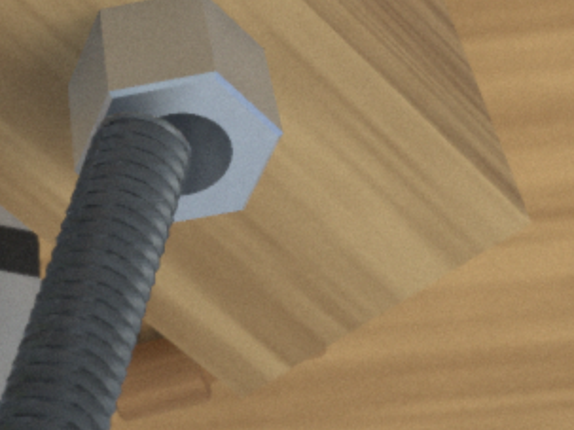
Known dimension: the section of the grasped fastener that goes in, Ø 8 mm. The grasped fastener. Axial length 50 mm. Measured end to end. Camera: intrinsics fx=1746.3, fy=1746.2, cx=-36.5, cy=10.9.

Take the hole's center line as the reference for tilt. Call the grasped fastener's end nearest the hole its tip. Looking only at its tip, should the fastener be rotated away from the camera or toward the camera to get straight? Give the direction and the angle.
Away from the camera, 7°
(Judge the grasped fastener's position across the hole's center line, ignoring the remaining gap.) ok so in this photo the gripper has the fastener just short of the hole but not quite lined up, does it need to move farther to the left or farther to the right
farther to the right
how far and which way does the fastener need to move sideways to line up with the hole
2.6 mm right
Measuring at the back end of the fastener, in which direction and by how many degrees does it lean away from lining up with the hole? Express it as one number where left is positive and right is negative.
+19°
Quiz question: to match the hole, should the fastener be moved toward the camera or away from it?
Away from it
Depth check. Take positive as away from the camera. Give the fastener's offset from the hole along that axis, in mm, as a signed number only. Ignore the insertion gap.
-4.4
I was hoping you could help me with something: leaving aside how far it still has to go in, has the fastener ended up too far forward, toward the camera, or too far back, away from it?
forward
